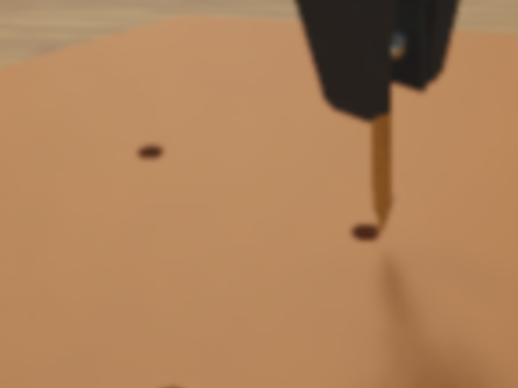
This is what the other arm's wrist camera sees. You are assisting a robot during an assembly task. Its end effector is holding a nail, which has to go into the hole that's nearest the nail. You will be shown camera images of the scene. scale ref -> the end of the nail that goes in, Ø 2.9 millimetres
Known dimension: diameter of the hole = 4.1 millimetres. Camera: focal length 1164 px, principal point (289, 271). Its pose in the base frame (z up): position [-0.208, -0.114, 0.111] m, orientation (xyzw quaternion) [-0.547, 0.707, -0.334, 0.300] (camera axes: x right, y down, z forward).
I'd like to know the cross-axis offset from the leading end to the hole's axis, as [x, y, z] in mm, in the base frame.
[3.0, 1.6, 0.0]

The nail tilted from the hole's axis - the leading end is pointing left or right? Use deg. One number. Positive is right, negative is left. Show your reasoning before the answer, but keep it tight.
Leading end at (382, 229)
10 mm back along its center line: (382, 169)
If it were straight, that would be at (382, 169)
The difference has a component of 0.0 px right
At about 7.42 px/mm, that's 0.0 / 7.42 = 0.0 mm
Its tail end leans asin(0.0 / 10) = 0° that way
So: 0

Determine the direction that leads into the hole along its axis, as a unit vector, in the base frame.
[0.00, 0.00, -1.00]

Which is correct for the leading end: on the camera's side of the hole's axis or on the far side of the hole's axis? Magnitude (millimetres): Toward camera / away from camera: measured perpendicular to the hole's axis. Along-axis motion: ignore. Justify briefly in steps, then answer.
Leading end at (382, 229), hole at (366, 232)
Gap along the axis ≈ 2.1 mm
Pushed straight in, it lands at (382, 241)
Its miss has a component of 9.9 px towards the camera
Scale that way ≈ 4.04 px/mm
Offset = 9.9 / 4.04 = 2.5 mm
So: Camera's side, 2.5 mm

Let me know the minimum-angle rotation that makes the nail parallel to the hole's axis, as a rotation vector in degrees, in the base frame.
[0, 0, 0]

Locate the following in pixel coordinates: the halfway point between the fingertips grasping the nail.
(384, 95)

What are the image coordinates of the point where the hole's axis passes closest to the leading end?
(365, 220)

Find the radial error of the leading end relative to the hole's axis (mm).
3.4 mm
